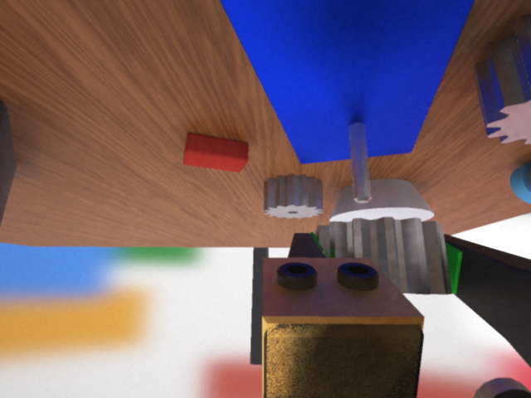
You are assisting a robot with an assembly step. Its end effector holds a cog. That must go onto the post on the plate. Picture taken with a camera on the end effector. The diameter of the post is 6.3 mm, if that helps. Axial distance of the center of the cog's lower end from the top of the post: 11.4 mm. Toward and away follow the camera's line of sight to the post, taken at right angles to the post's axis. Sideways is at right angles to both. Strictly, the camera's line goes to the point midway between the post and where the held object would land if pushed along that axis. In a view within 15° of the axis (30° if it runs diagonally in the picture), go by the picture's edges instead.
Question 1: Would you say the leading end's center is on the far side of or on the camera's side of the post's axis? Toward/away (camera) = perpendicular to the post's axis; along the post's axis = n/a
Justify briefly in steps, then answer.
Leading end at (374, 229), post at (362, 201)
Gap along the axis ≈ 11.4 mm
Pushed straight on, it lands at (371, 197)
Its miss has a component of 3.5 px towards the camera
Scale that way ≈ 0.69 px/mm
Offset = 3.5 / 0.69 = 5.1 mm
So: Camera's side
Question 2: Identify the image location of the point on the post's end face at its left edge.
(357, 202)
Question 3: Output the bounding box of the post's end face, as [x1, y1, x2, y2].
[357, 200, 368, 203]
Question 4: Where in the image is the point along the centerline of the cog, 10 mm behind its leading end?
(376, 258)
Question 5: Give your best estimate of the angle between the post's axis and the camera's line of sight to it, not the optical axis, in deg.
75
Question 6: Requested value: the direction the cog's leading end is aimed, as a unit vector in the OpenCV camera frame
[0.03, -0.96, 0.27]
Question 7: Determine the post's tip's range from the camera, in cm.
11.3 cm
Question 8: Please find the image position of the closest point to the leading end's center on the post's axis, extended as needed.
(365, 231)
